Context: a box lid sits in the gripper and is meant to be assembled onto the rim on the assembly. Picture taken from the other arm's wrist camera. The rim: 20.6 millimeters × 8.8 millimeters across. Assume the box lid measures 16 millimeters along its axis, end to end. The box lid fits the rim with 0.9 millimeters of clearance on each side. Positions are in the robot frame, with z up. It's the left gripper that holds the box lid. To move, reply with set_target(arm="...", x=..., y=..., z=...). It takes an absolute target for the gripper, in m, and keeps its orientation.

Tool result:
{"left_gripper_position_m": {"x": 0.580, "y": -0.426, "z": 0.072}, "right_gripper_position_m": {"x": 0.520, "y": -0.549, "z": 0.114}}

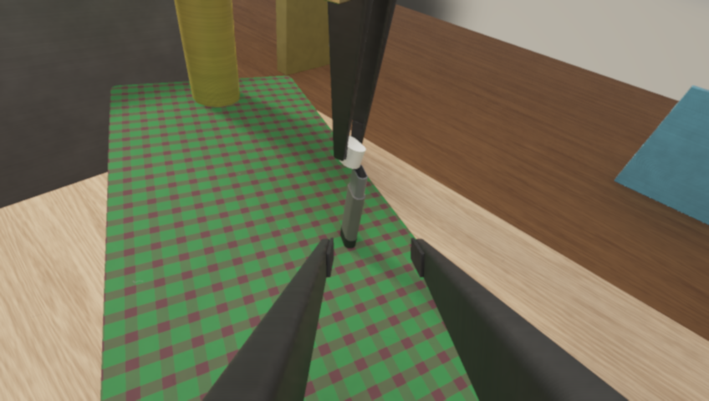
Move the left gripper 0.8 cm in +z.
set_target(arm="left", x=0.580, y=-0.426, z=0.080)
